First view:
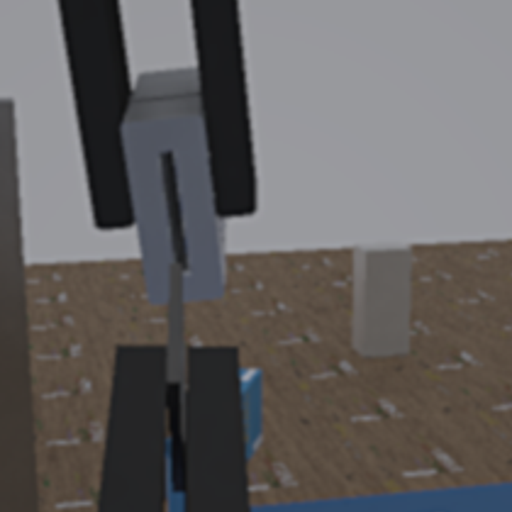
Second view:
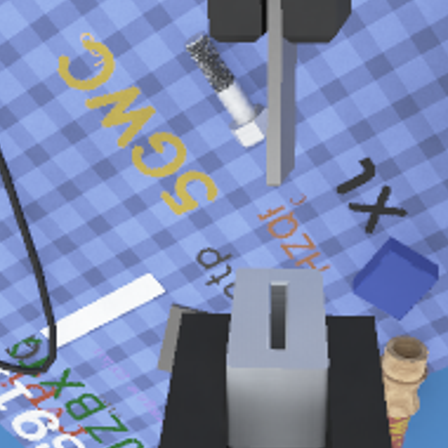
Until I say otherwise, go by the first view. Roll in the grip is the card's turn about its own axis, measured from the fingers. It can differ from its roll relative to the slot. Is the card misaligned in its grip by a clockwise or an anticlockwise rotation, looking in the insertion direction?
Anticlockwise
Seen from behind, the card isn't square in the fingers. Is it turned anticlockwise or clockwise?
anticlockwise
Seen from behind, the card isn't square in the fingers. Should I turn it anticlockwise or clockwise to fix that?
clockwise
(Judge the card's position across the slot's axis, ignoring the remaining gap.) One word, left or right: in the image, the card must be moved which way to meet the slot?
left
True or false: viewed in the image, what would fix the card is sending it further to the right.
False
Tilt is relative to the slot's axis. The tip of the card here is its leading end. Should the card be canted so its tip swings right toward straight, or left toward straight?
Right
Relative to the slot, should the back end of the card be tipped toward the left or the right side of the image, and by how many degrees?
Toward the left side, 3 degrees
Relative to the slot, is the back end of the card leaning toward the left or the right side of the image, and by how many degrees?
Toward the right side, 3 degrees
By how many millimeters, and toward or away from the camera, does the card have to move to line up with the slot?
12.3 mm toward the camera.
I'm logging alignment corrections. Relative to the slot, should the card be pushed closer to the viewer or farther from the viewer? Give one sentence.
It should be pushed closer to the viewer.
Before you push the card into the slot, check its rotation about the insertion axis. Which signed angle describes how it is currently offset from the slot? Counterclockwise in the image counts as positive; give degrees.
-6°
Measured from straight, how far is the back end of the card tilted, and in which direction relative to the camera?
11°, away from the camera
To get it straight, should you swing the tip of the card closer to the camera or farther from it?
farther
